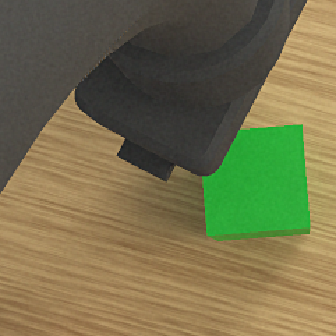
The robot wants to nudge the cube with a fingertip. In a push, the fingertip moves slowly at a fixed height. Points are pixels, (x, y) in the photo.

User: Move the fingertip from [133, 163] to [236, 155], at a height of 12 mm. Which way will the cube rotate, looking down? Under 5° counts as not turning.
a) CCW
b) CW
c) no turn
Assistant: b
